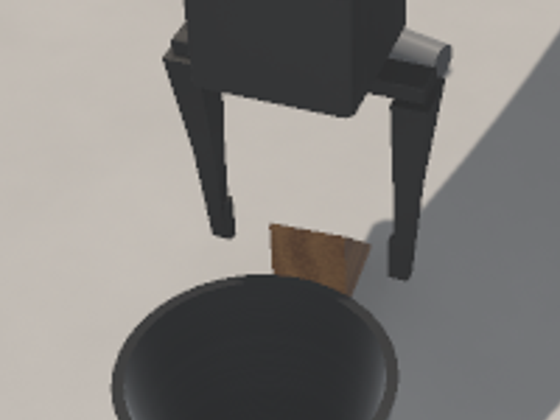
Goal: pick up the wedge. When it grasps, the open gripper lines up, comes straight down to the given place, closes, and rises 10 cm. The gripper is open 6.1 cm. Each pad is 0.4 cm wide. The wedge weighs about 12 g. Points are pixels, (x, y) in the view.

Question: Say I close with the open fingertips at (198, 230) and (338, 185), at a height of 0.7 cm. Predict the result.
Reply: The fingers miss it, and close on air.
